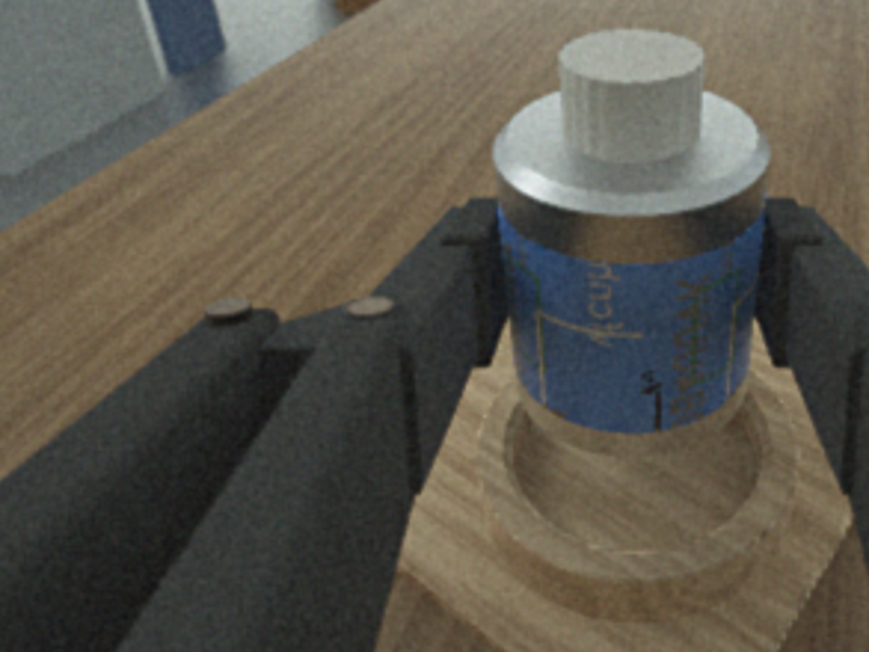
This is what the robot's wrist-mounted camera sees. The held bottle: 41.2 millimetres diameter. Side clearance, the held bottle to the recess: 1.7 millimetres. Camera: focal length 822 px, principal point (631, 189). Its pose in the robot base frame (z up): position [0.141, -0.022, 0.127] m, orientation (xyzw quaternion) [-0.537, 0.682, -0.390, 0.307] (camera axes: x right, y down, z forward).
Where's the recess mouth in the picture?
(637, 435)
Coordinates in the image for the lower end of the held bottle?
(631, 374)
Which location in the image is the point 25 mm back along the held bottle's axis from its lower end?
(631, 260)
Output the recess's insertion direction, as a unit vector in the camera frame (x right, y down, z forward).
[0.00, 0.86, 0.51]
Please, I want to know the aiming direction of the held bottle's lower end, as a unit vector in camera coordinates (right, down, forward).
[0.00, 0.86, 0.51]
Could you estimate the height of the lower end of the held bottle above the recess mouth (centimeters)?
0.95
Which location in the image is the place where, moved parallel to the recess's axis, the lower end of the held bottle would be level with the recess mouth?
(631, 413)
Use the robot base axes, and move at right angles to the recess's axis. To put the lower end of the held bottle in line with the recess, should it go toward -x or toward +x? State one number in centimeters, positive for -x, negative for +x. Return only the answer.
0.53
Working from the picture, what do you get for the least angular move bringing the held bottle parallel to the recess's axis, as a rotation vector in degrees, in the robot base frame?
[0, 0, 0]
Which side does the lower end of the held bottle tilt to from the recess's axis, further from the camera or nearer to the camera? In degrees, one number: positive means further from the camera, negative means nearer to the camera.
0
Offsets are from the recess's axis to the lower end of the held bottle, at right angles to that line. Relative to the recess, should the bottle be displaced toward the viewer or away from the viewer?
Toward the viewer
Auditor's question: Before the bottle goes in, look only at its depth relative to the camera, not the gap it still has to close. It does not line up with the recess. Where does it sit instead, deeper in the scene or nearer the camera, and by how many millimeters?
Deeper in the scene, 5.2 mm
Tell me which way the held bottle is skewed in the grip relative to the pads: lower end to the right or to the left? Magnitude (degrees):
0 degrees
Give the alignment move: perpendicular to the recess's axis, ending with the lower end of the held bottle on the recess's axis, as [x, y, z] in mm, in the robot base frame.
[-5.3, 0.3, 0.0]
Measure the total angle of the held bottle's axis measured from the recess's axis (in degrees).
0
